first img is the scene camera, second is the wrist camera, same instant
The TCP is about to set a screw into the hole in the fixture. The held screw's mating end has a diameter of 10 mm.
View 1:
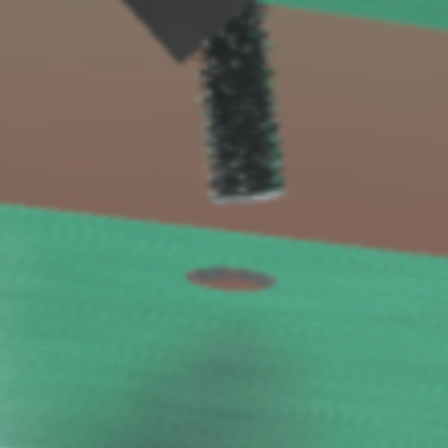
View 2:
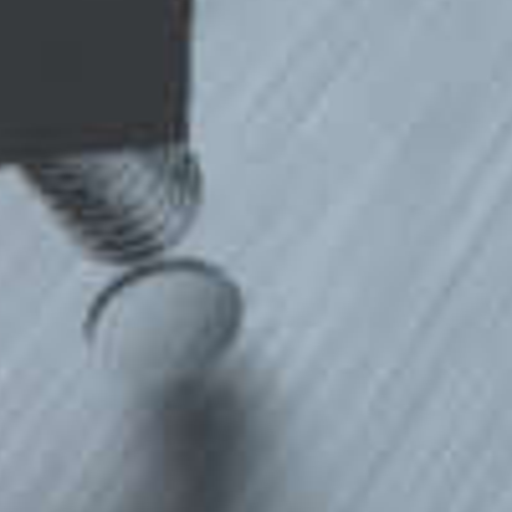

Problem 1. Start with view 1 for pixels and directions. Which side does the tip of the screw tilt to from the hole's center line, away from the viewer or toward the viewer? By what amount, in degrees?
Toward, 7.2°

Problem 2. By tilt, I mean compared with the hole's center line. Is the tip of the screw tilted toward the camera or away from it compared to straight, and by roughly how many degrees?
Toward the camera, 7.2°

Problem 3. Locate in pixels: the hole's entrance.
(231, 279)

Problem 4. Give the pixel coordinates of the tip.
(248, 197)

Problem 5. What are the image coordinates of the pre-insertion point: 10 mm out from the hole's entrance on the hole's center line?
(237, 197)

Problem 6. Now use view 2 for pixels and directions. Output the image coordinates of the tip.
(138, 206)

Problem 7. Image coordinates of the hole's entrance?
(163, 319)

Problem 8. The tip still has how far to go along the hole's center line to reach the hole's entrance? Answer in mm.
10 mm

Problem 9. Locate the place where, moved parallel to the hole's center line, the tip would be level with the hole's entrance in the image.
(171, 305)

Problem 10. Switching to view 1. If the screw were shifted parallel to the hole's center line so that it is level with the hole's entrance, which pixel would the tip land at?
(242, 280)

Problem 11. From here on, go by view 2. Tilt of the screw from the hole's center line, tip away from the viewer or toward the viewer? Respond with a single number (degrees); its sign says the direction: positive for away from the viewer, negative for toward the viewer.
+4.1
